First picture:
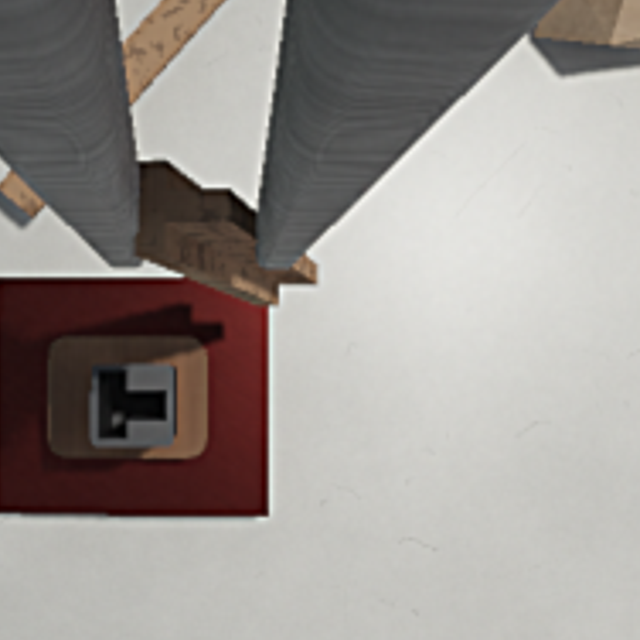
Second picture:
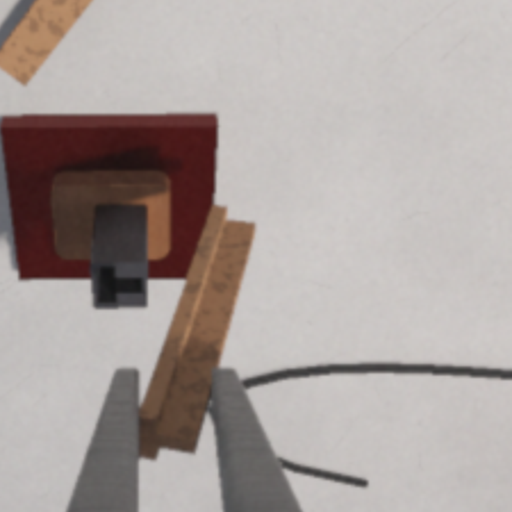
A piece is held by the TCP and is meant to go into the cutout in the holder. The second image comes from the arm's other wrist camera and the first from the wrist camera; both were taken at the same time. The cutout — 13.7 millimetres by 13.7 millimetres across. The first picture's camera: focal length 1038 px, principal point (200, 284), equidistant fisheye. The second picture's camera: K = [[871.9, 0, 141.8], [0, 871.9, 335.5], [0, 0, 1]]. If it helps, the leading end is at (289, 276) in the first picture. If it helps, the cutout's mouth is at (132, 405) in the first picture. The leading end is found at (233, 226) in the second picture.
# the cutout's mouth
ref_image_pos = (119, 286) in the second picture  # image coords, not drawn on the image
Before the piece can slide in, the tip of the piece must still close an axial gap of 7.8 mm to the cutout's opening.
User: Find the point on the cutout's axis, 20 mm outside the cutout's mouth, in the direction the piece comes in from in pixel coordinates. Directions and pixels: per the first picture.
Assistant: (125, 408)

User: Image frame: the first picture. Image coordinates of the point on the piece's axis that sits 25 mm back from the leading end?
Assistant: (266, 261)

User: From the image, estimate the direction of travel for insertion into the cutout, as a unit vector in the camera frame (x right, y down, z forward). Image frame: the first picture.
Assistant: [0.00, 0.08, 1.00]

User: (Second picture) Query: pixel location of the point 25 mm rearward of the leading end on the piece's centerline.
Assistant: (217, 278)

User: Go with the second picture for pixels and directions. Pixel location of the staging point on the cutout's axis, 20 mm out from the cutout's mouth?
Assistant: (118, 328)

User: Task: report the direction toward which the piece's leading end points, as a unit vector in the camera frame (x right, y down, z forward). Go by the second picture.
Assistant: [0.24, -0.62, 0.75]

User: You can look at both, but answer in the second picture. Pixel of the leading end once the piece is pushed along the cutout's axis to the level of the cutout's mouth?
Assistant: (231, 211)

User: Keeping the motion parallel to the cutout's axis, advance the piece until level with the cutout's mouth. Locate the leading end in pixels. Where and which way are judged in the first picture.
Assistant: (286, 279)

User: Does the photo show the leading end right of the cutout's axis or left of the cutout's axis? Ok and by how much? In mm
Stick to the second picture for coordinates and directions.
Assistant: 33.3 mm right

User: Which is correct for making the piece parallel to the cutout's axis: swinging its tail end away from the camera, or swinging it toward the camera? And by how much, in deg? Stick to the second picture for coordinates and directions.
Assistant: 1° away

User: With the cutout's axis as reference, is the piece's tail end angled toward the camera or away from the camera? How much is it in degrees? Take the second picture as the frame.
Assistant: 1° toward

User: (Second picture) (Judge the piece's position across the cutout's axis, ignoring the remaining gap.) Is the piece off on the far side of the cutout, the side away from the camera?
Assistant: No
